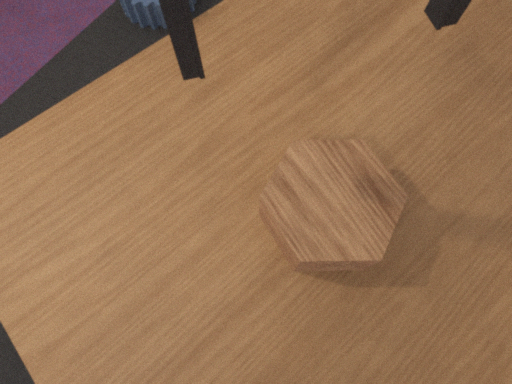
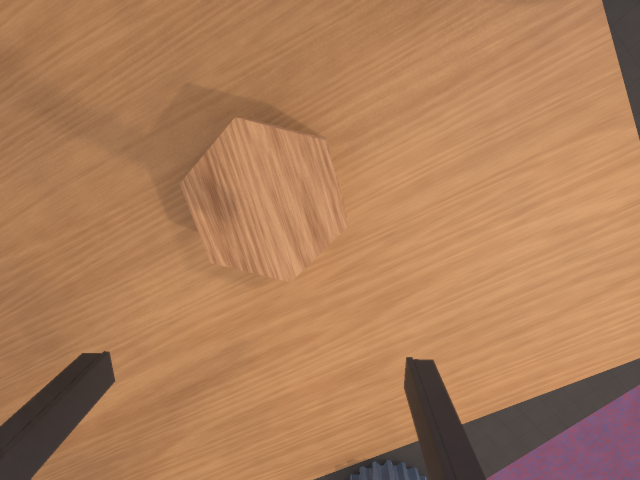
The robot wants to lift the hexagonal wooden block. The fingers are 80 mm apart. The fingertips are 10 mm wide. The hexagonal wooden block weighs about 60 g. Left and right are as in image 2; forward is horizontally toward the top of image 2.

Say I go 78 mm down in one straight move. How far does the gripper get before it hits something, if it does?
All the way
